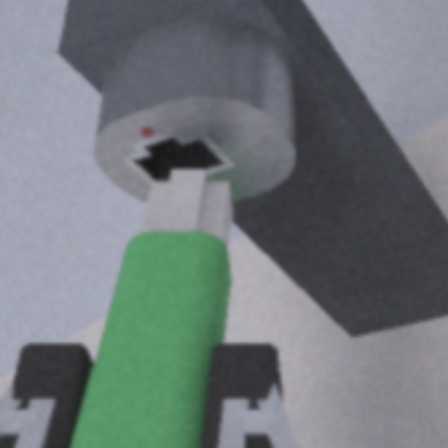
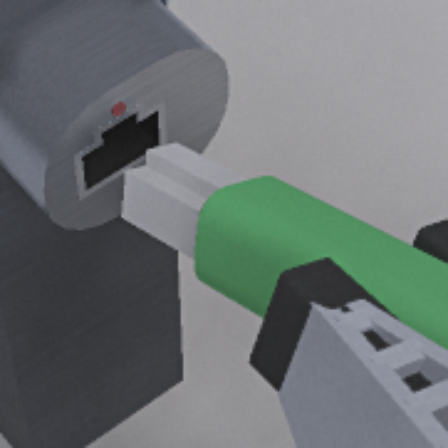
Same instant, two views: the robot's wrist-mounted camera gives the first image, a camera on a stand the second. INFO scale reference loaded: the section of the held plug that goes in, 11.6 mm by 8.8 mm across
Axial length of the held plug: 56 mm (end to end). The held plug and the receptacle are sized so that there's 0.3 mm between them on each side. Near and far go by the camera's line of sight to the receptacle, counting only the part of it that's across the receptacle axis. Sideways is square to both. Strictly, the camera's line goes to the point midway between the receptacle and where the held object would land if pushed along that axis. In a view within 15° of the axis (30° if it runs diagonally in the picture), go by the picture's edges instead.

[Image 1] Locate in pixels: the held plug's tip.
(193, 198)

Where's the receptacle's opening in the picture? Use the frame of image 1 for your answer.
(178, 161)

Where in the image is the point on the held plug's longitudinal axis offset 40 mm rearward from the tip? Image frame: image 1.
(152, 407)

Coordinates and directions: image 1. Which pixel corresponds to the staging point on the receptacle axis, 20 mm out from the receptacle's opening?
(169, 275)

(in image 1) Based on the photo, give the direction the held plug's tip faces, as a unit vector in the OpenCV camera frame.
[-0.01, -0.60, 0.80]

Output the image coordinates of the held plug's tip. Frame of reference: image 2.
(156, 184)

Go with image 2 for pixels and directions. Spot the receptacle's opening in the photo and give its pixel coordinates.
(121, 150)

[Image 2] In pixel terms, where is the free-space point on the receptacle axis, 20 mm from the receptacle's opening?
(218, 248)

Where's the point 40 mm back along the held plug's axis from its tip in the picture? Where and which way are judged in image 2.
(388, 311)

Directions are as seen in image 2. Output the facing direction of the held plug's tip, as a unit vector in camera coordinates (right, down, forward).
[-0.63, -0.34, 0.70]

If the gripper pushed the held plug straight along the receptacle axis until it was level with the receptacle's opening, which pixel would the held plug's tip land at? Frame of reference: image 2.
(130, 158)

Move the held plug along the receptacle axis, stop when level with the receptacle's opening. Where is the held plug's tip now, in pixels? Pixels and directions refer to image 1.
(195, 168)

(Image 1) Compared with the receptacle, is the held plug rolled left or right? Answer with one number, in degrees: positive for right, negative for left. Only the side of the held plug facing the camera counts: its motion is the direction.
24

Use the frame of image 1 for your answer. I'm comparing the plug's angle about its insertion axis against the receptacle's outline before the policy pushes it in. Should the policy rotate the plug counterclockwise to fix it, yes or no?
Yes.

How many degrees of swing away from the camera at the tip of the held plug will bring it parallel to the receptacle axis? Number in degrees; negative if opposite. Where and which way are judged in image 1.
-18

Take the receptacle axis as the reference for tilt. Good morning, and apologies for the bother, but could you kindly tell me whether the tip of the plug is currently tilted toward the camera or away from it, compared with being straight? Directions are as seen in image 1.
Away

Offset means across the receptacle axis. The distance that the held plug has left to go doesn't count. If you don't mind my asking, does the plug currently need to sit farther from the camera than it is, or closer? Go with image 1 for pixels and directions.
closer
